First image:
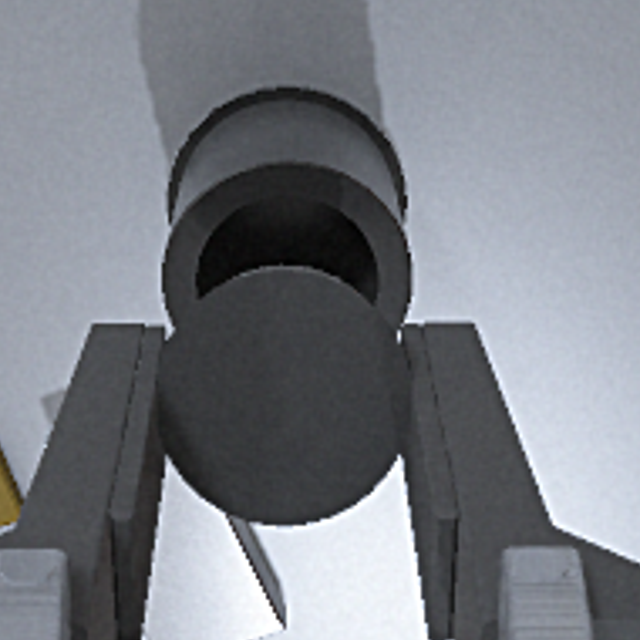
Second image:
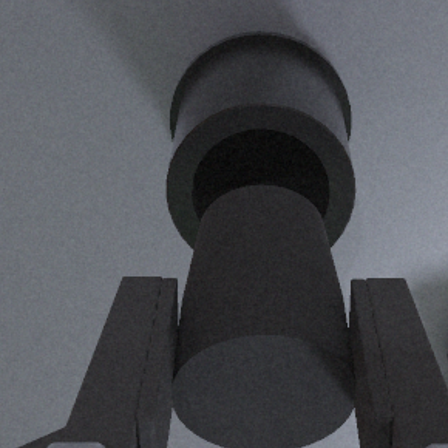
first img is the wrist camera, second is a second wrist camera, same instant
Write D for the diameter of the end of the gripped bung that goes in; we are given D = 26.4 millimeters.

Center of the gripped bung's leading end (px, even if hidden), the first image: (286,355)
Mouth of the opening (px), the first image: (287,283)
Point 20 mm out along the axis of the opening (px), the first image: (287,335)
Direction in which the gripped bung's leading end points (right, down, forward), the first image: [0.00, -0.09, 1.00]
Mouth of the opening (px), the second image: (260,193)
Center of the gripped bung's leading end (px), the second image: (261,232)
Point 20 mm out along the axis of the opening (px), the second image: (261,241)
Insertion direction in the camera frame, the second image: [-0.02, -0.47, 0.88]
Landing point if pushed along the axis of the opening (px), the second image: (261,183)
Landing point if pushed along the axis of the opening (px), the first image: (286,297)
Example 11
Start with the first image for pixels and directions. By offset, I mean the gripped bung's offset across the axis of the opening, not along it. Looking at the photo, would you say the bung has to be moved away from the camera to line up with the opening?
No
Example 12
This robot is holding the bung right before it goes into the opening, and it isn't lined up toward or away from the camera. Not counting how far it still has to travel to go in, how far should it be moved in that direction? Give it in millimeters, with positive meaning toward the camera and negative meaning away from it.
+2.3 mm
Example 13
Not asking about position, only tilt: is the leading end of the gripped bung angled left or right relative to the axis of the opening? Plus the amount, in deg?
Right, 0.6°
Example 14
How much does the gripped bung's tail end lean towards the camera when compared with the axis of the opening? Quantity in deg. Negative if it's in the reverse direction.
15.7
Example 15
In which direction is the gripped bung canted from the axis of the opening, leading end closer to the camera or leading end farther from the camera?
Farther
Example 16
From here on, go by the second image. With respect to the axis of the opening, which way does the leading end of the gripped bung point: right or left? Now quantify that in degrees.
Left, 0.4°
